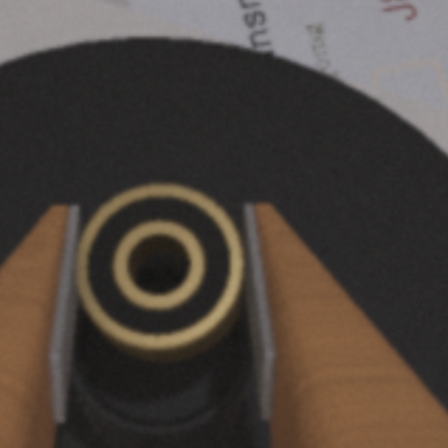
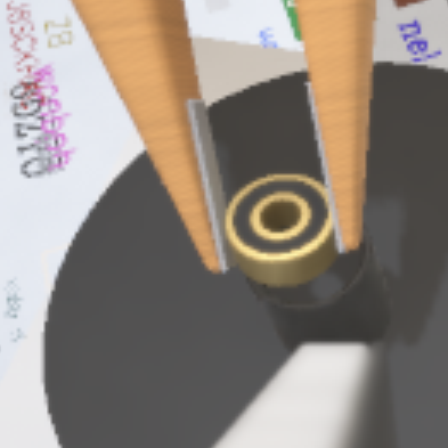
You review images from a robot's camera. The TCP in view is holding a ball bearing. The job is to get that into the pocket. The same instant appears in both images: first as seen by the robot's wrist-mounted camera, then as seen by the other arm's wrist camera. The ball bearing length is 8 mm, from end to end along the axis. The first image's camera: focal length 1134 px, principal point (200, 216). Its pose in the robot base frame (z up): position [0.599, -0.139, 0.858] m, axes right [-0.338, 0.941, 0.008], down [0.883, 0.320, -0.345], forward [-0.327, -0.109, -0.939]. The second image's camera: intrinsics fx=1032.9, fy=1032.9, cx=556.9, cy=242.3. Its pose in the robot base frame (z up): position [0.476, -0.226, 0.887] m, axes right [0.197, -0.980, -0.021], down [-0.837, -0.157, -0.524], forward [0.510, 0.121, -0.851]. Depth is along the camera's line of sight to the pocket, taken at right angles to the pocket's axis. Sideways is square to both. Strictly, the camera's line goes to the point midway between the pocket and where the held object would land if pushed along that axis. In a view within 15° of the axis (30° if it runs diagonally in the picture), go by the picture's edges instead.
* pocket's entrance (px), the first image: (158, 339)
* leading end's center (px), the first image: (165, 281)
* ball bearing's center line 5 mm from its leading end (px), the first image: (161, 270)
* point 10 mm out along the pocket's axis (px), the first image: (156, 319)
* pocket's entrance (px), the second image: (307, 254)
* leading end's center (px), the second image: (288, 241)
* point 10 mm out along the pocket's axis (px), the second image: (295, 226)
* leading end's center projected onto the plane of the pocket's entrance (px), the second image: (302, 273)
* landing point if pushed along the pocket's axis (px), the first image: (167, 307)
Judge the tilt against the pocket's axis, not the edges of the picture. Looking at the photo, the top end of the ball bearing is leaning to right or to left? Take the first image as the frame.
left
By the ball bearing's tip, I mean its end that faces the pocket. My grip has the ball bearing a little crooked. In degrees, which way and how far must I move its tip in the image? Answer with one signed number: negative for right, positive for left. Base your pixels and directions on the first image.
4°
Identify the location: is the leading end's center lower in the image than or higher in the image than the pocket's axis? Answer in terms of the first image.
higher
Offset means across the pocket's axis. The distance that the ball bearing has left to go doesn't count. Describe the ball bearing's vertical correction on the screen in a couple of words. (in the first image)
Move it down
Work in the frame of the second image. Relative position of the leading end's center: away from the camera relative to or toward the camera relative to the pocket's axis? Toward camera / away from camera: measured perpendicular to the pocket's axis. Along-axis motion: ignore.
toward
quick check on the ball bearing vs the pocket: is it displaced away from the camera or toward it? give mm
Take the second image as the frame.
toward the camera, 4 mm
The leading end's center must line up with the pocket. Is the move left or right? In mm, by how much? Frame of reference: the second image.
right, 2 mm
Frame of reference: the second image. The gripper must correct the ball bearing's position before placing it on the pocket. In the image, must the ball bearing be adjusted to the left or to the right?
To the right
